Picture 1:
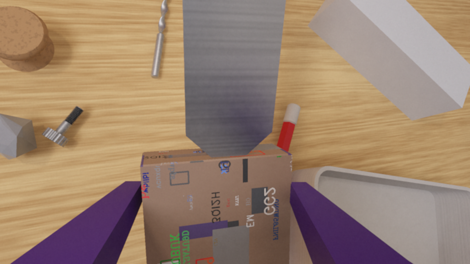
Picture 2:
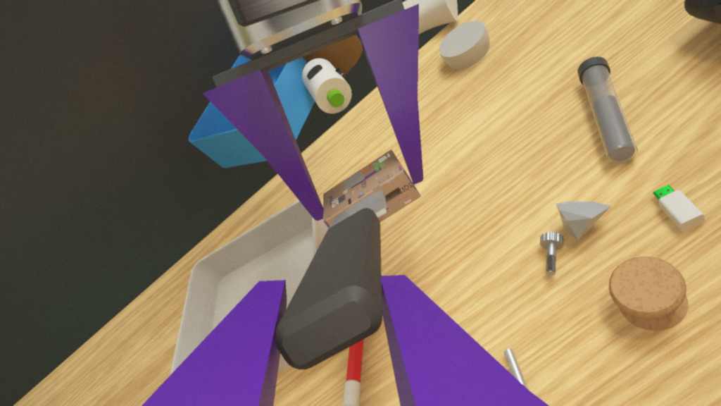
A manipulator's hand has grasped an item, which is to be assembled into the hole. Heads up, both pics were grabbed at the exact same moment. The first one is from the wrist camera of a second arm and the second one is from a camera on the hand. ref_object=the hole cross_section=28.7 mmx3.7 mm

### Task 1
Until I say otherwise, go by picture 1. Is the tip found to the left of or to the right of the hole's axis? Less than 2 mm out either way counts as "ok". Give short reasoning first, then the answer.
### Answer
Tip at [228, 155], hole at [208, 153]
Gap along the axis ≈ 0.5 mm
Pushed straight in, it lands at [228, 157]
Its miss has a component of 20.3 px to the right
Scale that way ≈ 3.06 px/mm
Offset = 20.3 / 3.06 = 6.6 mm
Answer: right

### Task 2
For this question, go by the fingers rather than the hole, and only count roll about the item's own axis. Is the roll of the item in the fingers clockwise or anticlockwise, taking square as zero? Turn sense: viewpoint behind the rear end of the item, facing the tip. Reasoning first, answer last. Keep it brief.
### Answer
Across its tip, its midline runs from [211, 156] to [246, 154]
Square in the fingers, that would run from [212, 152] to [246, 158]
So it's rolled about 30° anticlockwise
Answer: anticlockwise

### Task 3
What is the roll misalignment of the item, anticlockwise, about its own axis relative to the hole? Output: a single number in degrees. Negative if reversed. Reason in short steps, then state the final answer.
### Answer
Across its tip, its midline runs from [211, 156] to [246, 154]
Matched to the hole, that would run from [211, 157] to [245, 154]
So it's rolled about 2° clockwise
Answer: -2

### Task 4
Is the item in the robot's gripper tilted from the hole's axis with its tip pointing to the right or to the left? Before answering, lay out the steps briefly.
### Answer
Tip at [228, 155]
30 mm back along its center line: [232, 60]
If it were straight, that would be at [227, 58]
The difference has a component of 4.0 px to the right
At about 3.45 px/mm, that's 4.0 / 3.45 = 1.2 mm
Its rear end leans asin(1.2 / 30) = 2° that way, so its tip points to the left
Answer: left

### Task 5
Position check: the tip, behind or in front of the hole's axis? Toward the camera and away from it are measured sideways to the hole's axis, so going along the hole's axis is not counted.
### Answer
in front

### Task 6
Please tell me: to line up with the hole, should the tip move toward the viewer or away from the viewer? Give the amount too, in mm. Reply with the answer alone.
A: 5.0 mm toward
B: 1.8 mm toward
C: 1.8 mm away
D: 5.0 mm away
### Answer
D

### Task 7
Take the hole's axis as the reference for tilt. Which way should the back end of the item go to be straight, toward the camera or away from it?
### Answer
Away from the camera, by 13°.

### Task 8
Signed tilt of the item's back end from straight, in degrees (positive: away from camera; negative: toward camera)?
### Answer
-13°
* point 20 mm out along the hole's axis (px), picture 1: [206, 93]
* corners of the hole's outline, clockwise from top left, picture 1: [164, 155], [247, 149], [251, 151], [164, 158]
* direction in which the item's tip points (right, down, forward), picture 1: [-0.04, 0.92, 0.39]
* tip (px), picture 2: [360, 202]
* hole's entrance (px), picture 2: [376, 205]
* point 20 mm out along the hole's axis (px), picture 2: [381, 220]
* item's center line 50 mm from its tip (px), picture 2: [355, 222]
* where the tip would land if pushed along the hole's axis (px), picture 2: [360, 201]
